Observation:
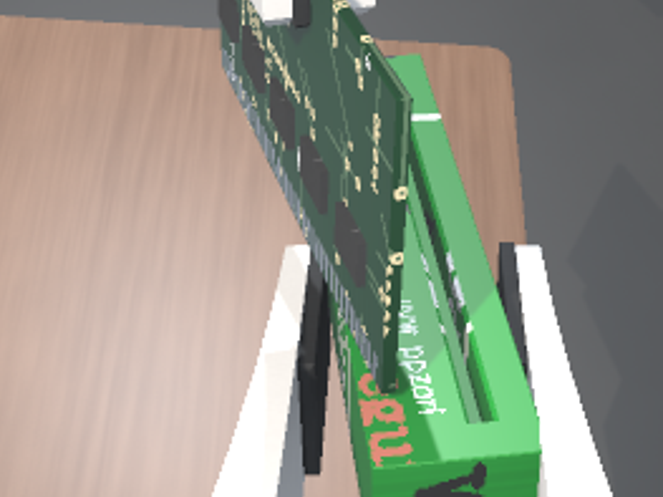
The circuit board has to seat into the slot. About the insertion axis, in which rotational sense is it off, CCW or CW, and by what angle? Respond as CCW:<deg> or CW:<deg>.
CCW:10

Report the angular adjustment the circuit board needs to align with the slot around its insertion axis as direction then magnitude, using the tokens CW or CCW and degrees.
CW 10

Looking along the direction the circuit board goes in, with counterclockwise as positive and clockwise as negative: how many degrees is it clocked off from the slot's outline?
10°

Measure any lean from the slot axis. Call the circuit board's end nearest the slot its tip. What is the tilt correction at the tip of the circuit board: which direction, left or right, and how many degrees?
Right, 2°

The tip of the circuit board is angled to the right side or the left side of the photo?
It is angled to the left side.

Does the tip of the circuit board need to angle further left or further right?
Further right

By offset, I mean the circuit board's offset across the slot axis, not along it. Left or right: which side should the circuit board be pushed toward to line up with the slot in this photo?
right

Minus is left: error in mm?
-16.5 mm

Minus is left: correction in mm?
16.5 mm
